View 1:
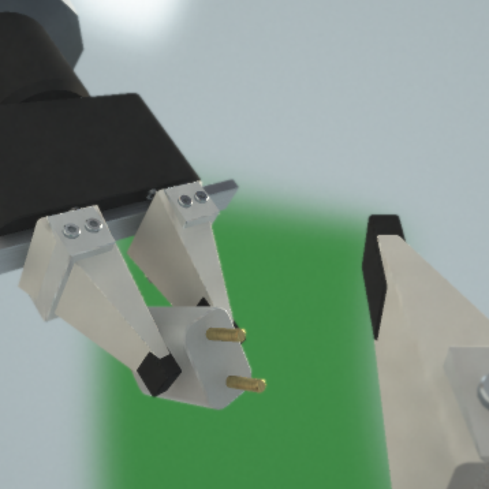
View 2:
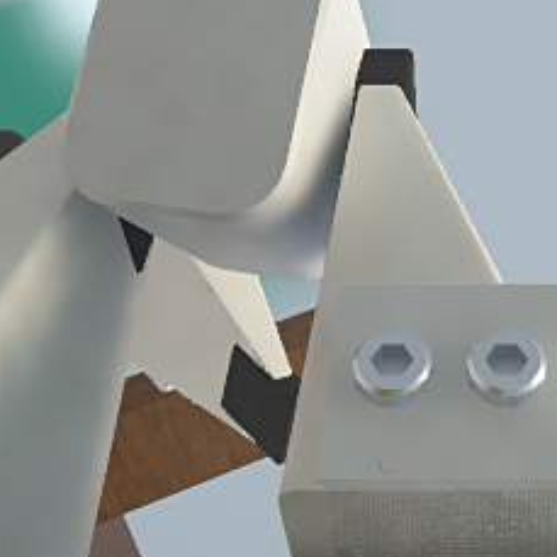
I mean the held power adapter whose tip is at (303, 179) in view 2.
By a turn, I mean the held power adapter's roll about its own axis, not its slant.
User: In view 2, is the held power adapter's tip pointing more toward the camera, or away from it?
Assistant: Away
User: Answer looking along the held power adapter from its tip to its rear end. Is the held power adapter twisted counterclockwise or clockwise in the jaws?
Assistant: Counterclockwise
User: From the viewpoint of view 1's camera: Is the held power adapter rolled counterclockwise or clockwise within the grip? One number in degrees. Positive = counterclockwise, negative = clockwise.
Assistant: 9
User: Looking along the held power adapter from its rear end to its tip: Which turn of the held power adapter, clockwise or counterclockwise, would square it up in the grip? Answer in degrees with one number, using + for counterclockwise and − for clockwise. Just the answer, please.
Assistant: 9
